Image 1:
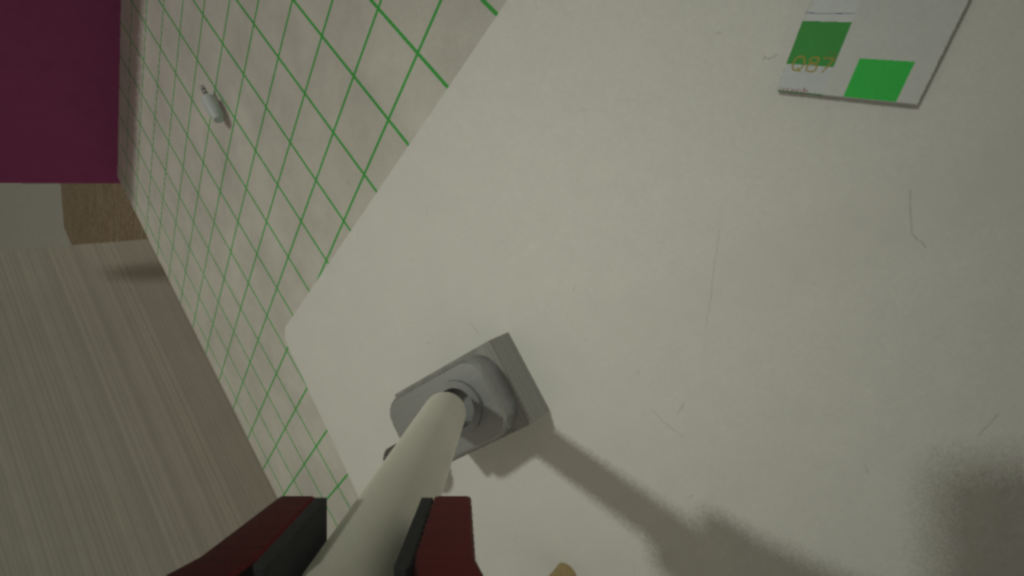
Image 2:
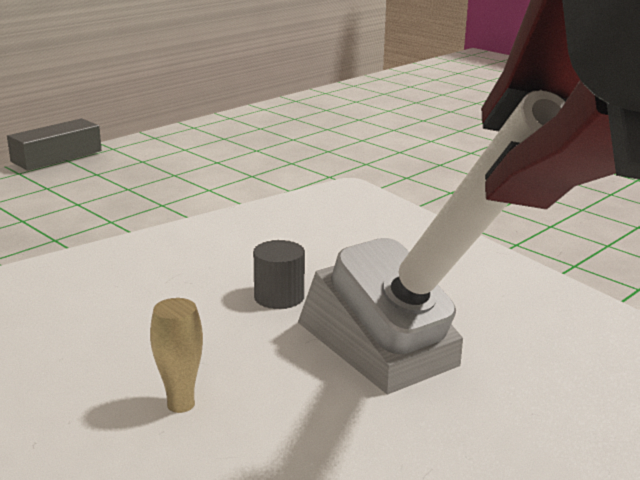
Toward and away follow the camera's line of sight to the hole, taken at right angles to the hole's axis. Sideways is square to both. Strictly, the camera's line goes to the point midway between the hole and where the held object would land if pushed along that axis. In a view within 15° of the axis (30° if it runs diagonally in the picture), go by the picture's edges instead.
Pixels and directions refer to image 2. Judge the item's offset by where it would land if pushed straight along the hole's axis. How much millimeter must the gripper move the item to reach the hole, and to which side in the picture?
0.8 mm to the left
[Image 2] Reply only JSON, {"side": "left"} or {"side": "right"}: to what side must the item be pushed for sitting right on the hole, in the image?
{"side": "left"}
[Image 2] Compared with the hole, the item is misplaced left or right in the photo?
Right
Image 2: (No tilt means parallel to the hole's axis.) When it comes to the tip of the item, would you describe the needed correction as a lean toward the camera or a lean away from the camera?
Toward
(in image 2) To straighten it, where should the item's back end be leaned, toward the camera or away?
It should be leaned away from the camera.
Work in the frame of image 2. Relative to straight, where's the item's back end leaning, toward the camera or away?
It's leaning toward the camera.
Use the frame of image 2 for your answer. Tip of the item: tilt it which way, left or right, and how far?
9.0° to the right
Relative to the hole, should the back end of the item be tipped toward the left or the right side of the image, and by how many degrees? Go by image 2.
Toward the left side, 9.0 degrees
